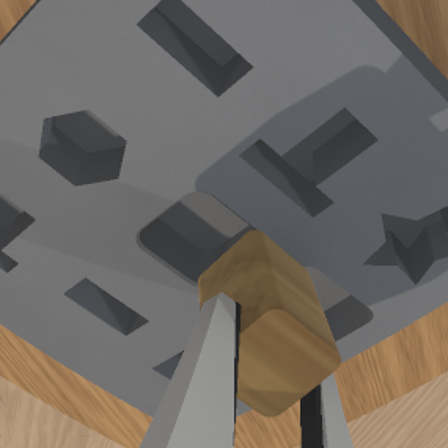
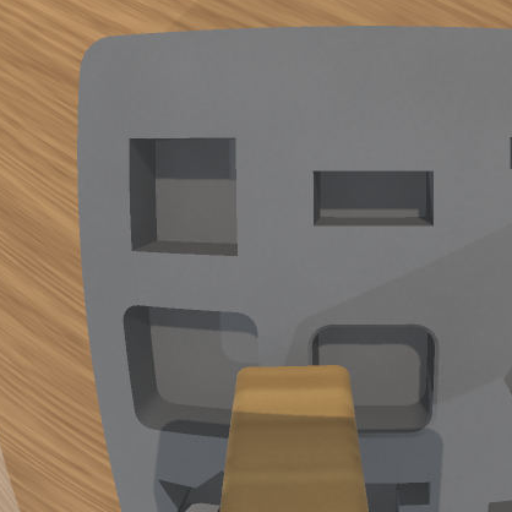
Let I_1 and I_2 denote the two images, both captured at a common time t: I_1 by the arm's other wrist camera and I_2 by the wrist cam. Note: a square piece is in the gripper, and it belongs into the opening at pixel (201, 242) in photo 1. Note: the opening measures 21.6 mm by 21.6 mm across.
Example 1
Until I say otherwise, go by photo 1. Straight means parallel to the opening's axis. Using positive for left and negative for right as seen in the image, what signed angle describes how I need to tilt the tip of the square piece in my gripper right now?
-6°
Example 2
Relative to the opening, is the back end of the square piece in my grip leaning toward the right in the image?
Yes
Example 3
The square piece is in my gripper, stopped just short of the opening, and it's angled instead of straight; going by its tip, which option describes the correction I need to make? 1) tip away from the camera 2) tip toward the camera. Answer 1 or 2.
2
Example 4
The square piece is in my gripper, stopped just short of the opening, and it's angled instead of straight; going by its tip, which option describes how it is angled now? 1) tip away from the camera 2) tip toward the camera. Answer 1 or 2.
1
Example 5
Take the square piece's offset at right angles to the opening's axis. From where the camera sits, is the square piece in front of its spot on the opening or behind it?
behind
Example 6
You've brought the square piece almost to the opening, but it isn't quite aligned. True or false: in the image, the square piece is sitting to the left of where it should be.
False
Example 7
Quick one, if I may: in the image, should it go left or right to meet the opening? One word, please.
left
